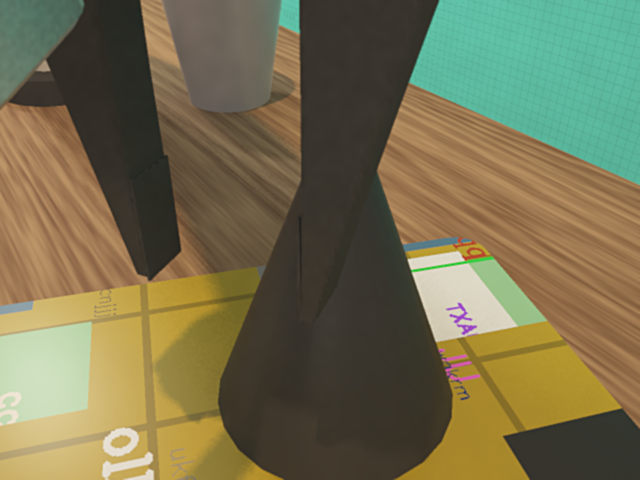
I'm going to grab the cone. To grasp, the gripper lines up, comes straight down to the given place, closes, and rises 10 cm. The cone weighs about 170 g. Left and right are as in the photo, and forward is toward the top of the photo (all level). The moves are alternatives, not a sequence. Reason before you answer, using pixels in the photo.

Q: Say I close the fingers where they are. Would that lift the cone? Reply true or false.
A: Open fingertips: (166, 266) and (310, 305)
Their height above the table: 6.6 cm
Way in: clear.
Between the pads: nothing. They close 1.2 cm to the side of it.
Answer: false

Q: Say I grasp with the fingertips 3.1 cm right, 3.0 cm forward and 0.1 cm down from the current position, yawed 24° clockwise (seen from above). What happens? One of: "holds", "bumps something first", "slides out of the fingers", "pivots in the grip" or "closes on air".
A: Open fingertips: (307, 198) and (408, 254)
Their height above the table: 6.5 cm
Way in: clear.
The fingers overlap it by 2.6 cm from their tips.
Width at the pads: 3.3 cm
Once gripped, the pads press on it about 20° from head-on.
Weight: about 170 g
Center of mass: (336, 327), 0.5 cm horizontally from the middle of where it's gripped
The pads can hold that.
Answer: holds

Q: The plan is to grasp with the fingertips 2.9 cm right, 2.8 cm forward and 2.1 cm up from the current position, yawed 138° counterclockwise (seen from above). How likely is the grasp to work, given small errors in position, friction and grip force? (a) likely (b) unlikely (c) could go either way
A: Open fingertips: (315, 132) and (387, 195)
Their height above the table: 8.7 cm
Way in: clear.
The fingers overlap it by 0.5 cm from their tips.
Width at the pads: 1.7 cm
Once gripped, the pads press on it about 20° from head-on.
Weight: about 170 g
Center of mass: (336, 327), 0.1 cm horizontally from the middle of where it's gripped
The pads can hold that.
Answer: a

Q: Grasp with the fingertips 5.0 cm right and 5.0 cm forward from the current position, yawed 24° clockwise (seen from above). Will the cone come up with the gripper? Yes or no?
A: Open fingertips: (364, 166) and (464, 212)
Their height above the table: 6.7 cm
Way in: clear.
Between the pads: nothing. They close 0.9 cm to the side of it.
Answer: No

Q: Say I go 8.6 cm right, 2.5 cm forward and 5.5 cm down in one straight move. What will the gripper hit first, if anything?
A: Path of the gripper's tip: (235, 284) to (513, 367)
Height above the table: 6.6 cm to 1.2 cm
After 2.8 cm, a finger hits the cone at (269, 278).
Answer: The cone
